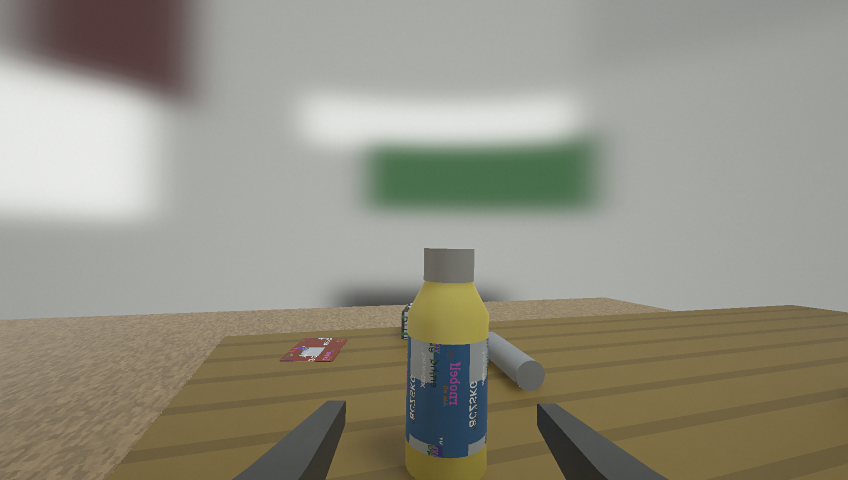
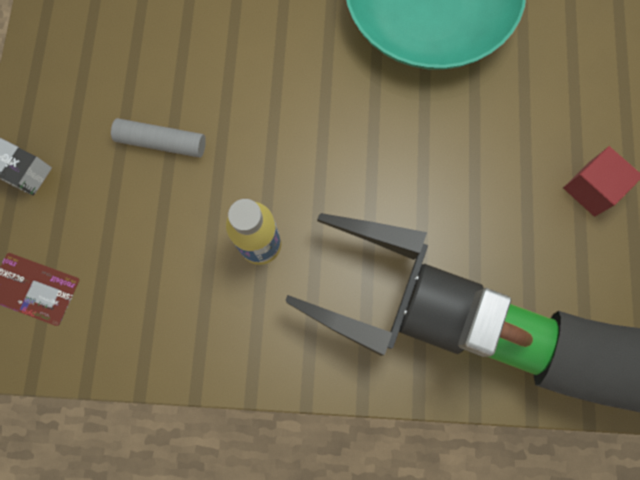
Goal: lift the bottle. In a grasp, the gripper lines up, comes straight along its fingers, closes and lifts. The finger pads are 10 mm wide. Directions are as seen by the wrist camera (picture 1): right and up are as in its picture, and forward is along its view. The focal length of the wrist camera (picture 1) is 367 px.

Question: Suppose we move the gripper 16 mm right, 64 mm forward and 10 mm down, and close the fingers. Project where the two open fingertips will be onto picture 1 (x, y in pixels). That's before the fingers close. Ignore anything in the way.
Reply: [397, 376] and [531, 378]

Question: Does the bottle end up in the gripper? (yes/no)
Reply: yes

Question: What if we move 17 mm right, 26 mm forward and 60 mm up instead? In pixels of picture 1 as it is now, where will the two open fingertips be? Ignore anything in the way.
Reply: [391, 262] and [554, 265]

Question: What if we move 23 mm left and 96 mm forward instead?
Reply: [342, 344] and [459, 346]

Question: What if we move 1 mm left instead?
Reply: [344, 411] and [535, 413]

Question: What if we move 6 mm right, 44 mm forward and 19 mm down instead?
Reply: [375, 408] and [523, 410]

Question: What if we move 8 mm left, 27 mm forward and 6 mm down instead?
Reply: [341, 398] and [503, 400]

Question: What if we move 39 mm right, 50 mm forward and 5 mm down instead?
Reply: [435, 377] and [579, 379]

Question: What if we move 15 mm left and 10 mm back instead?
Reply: [301, 423] and [506, 426]

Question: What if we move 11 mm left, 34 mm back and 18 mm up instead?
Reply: [287, 406] and [535, 409]
